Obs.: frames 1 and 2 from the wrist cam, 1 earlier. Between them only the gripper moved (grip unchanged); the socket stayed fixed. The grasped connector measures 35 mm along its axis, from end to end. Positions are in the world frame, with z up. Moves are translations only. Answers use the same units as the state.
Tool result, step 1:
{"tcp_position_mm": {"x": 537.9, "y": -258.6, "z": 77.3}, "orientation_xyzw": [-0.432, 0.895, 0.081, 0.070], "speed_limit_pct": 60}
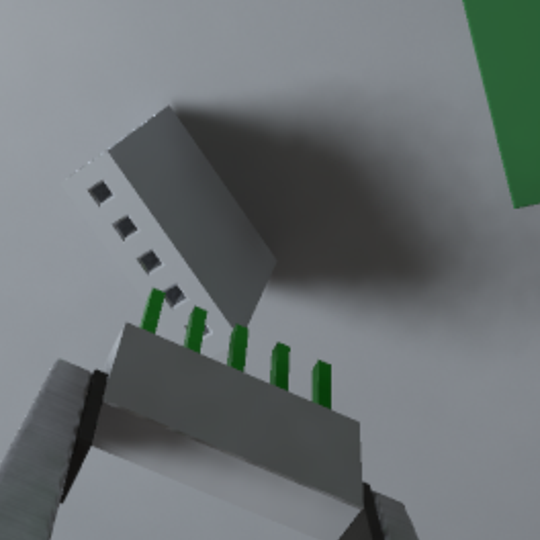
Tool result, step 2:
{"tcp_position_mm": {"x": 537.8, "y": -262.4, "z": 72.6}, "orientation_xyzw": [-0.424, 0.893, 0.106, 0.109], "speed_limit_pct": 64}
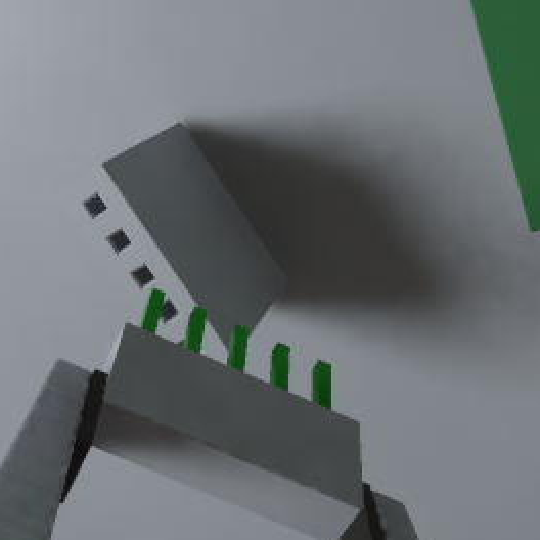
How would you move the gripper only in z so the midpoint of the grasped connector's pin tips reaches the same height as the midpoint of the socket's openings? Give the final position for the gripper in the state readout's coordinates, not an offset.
{"x": 537.8, "y": -262.4, "z": 64.9}
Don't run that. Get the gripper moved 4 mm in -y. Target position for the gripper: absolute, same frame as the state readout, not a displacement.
{"x": 537.8, "y": -266.4, "z": 72.6}
